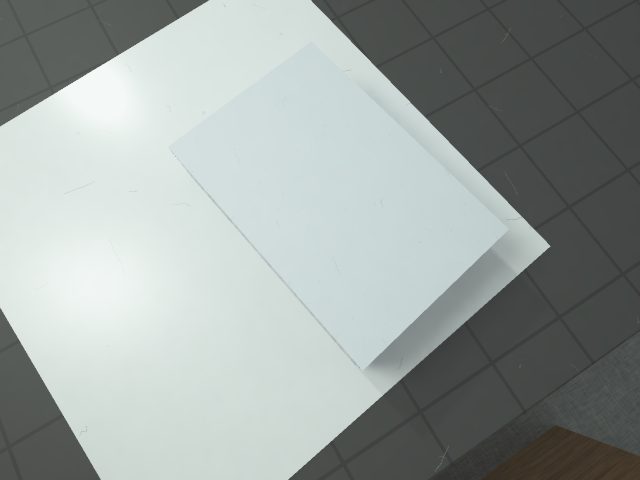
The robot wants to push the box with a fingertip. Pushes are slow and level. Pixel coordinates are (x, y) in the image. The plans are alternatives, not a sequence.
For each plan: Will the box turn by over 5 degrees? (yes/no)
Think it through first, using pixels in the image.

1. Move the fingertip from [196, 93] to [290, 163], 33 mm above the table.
Center of mass: [332, 200]
Looking along the push, its line passes 1 mm right of the center of mass.
That leaves almost no lever to turn it.
Answer: no

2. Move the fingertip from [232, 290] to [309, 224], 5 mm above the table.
Center of mass: [332, 200]
Looking along the push, its line passes 1 mm left of the center of mass.
That leaves almost no lever to turn it.
Answer: no

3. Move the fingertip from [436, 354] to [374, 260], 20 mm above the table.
Center of mass: [332, 200]
Looking along the push, its line passes 1 mm right of the center of mass.
That leaves almost no lever to turn it.
Answer: no
